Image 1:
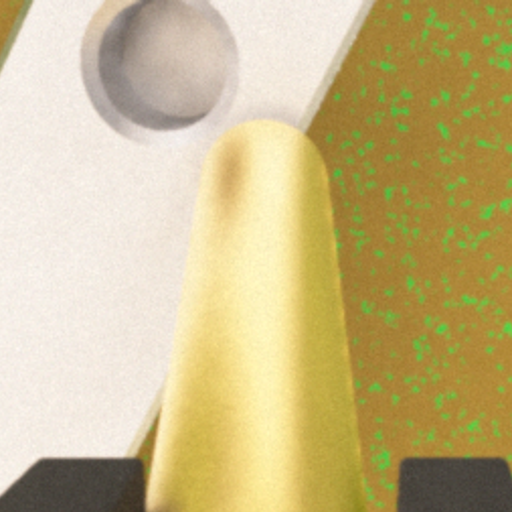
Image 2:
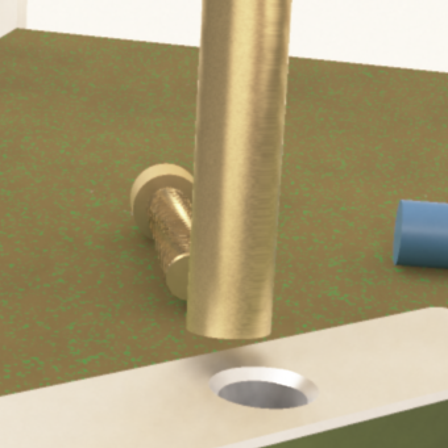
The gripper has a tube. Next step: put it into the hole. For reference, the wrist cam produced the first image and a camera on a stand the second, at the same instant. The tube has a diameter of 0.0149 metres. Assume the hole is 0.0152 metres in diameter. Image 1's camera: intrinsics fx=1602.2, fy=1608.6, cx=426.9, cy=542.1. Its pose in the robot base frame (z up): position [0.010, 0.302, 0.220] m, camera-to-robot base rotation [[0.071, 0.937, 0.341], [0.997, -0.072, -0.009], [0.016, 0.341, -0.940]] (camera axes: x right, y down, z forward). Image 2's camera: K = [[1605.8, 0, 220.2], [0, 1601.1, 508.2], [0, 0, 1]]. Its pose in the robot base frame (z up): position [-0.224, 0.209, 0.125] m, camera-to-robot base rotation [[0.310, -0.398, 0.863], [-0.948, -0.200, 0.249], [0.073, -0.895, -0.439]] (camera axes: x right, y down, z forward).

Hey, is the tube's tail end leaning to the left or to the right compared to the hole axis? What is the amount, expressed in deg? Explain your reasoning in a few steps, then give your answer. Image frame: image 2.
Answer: Tip at (228, 329)
50 mm back along its center line: (245, 35)
If it were straight, that would be at (251, 40)
The difference has a component of 7.6 px to the left
At about 6.08 px/mm, that's 7.6 / 6.08 = 1.2 mm
Its tail end leans asin(1.2 / 50) = 1° that way, so its tip points to the right
So: 1 deg left
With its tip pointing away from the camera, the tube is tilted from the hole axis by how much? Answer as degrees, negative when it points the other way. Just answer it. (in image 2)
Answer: -8
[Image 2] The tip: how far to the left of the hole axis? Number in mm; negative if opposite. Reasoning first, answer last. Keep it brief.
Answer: Tip at (228, 329), hole at (264, 387)
Gap along the axis ≈ 3.8 mm
Pushed straight in, it lands at (226, 350)
Its miss has a component of 40.2 px to the left
Scale that way ≈ 5.79 px/mm
Offset = 40.2 / 5.79 = 6.9 mm
So: 6.9
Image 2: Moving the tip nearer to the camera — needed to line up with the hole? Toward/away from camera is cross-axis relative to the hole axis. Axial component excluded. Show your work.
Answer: Tip at (228, 329), hole at (264, 387)
Gap along the axis ≈ 3.8 mm
Pushed straight in, it lands at (226, 350)
Its miss has a component of 33.9 px further from the camera
Scale that way ≈ 2.08 px/mm
Offset = 33.9 / 2.08 = 16.3 mm
So: yes
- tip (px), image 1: (264, 184)
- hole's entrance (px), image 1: (160, 66)
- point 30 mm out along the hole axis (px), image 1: (117, 85)
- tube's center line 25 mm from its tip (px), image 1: (263, 245)
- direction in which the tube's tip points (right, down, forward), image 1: [-0.08, -0.45, 0.89]
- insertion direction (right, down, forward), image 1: [-0.02, -0.34, 0.94]
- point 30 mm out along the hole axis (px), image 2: (280, 213)
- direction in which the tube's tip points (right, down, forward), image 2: [-0.05, 0.95, 0.31]
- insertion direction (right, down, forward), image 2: [-0.07, 0.90, 0.44]
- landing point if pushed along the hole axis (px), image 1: (267, 180)
